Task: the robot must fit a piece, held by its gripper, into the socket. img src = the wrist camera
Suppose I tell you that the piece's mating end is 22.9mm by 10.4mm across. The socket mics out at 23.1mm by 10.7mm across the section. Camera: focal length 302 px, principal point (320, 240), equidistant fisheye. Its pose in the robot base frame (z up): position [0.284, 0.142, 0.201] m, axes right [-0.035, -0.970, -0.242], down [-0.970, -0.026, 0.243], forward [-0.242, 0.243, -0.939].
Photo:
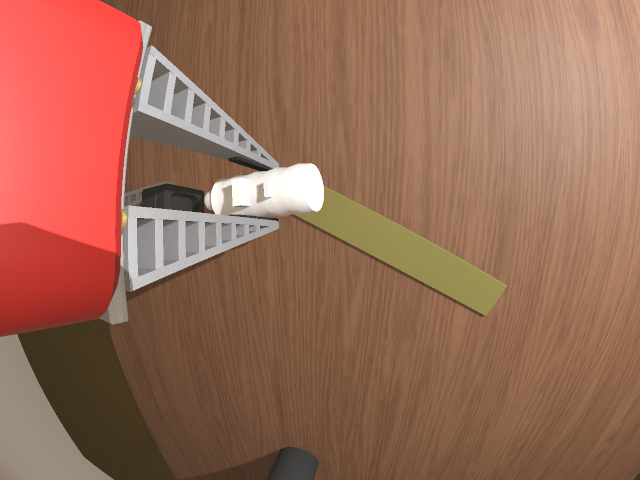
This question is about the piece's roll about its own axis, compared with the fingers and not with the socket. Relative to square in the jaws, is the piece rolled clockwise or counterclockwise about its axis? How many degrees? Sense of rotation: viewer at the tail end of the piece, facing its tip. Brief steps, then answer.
Across its tip, its midline runs from (217, 193) to (218, 210)
Square in the fingers, that would run from (217, 193) to (217, 210)
So it's rolled about 2° counterclockwise
Answer: Counterclockwise, 2°

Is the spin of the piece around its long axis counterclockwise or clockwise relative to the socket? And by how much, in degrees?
Counterclockwise, 4°

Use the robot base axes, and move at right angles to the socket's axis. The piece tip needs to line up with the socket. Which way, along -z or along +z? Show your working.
Move toward the bottom of the picture ≈ -2.0 mm, along [-1.00, -0.08, 0.06]
Move to the far side ≈ -9.3 mm, along [-0.04, -0.16, -0.99]
z: -2.0 × 0.06 + -9.3 × -0.99 = 9.1 mm
Answer: +z

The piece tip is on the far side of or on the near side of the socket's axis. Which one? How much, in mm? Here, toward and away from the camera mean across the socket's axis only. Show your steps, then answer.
Tip at (217, 201), socket at (185, 202)
Gap along the axis ≈ 17.1 mm
Pushed straight in, it lands at (197, 204)
Its miss has a component of 11.6 px to the far side
Scale that way ≈ 1.25 px/mm
Offset = 11.6 / 1.25 = 9.3 mm
Answer: Far side, 9.3 mm

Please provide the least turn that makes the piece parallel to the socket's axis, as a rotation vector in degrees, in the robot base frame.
[-2, 0, -1]

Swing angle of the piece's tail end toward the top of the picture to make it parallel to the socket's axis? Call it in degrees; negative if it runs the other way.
-2

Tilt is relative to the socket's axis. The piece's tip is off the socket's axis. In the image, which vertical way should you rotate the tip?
Up

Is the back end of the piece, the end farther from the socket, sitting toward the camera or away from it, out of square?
Away from it

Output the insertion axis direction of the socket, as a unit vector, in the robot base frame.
[-0.09, 0.98, -0.15]

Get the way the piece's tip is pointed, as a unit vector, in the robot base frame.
[-0.11, 0.99, -0.13]

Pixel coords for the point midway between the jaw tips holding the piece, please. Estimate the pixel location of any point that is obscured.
(274, 196)

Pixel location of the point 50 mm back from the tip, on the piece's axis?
(297, 189)

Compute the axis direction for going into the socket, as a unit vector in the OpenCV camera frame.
[-0.91, 0.02, 0.41]

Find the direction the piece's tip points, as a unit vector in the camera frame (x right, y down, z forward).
[-0.92, 0.05, 0.39]
